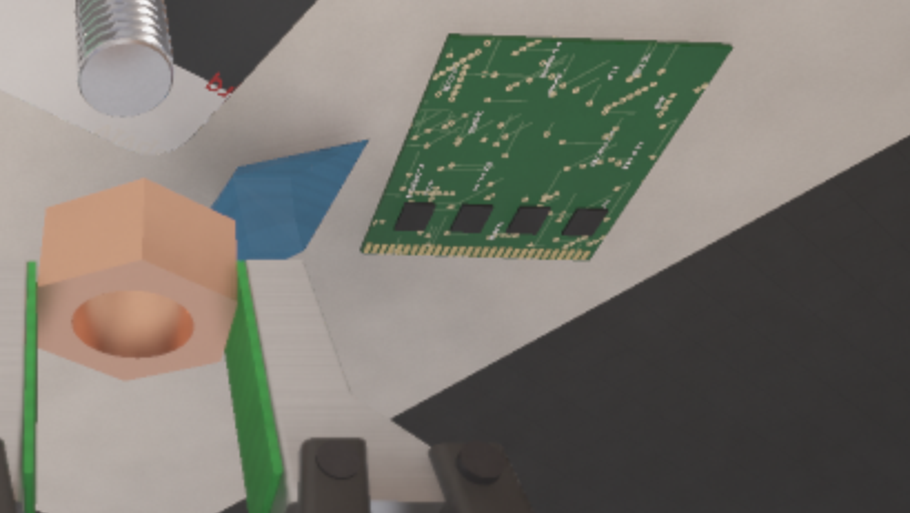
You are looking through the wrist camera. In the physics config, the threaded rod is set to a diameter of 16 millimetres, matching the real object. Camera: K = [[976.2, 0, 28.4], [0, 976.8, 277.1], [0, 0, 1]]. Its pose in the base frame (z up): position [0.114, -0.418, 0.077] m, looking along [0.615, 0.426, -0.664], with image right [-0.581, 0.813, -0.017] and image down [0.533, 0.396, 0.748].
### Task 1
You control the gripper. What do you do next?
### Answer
Swing the held hex nut's tail end 5 degrees to the right and 5 degrees nearer to the camera, pivoting on its leading end. Shift the held hex nut 4.4 mm nearer to the camera. Then slide it straight on.

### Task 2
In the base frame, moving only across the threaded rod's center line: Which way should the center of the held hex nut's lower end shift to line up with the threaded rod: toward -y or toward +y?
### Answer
-y

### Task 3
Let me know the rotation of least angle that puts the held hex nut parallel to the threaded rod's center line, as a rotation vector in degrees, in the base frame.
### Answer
[0, -7, 0]

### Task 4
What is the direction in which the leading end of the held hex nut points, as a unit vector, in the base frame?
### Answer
[-0.13, 0.01, -0.99]

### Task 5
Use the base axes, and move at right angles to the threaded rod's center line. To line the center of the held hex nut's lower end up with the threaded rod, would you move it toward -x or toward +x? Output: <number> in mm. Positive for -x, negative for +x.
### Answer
+3.5

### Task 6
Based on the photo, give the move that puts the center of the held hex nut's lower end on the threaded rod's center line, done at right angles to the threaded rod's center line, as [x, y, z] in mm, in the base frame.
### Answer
[-3.5, -2.7, 0.0]
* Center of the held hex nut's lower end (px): (135, 246)
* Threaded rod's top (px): (125, 81)
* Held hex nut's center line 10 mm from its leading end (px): (133, 303)
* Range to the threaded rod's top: 16.1 cm
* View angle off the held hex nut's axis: 52 degrees
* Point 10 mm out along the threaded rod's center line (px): (128, 121)
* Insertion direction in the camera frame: [0.02, -0.75, 0.66]
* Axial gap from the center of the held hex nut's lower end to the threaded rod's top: 32.2 mm
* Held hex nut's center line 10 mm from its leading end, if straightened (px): (139, 299)
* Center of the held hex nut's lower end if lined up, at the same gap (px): (137, 223)
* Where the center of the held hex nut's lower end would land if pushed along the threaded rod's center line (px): (124, 103)
